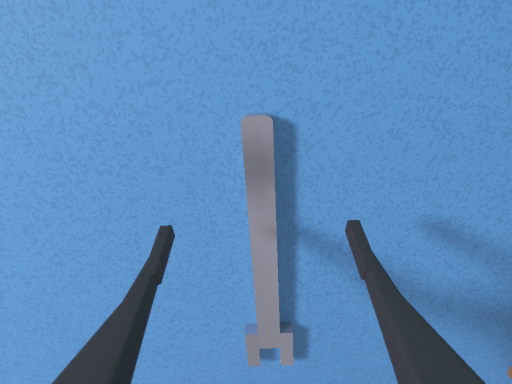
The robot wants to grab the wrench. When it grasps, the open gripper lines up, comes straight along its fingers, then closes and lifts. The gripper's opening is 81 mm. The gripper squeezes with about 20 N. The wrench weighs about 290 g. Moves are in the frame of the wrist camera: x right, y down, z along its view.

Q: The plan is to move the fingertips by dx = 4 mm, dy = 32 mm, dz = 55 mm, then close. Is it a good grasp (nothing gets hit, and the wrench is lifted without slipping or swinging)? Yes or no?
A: Yes

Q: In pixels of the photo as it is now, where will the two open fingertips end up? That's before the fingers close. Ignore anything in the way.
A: [204, 266] and [324, 262]

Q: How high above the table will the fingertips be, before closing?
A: 6 mm
